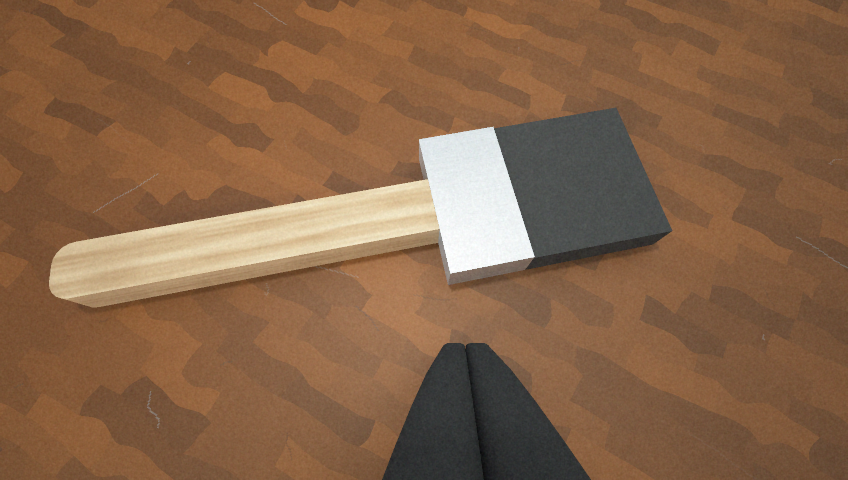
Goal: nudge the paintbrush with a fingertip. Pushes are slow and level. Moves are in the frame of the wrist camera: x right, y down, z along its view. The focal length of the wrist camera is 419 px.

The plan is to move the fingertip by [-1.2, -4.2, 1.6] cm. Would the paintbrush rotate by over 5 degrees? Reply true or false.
false

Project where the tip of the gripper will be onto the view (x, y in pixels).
[423, 213]

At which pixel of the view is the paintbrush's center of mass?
[425, 212]

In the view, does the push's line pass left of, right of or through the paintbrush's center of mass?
Through it

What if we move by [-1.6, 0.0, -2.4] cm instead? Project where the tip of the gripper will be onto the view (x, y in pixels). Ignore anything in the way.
[405, 379]

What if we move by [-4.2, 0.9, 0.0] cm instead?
[323, 383]

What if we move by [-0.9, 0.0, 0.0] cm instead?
[435, 351]
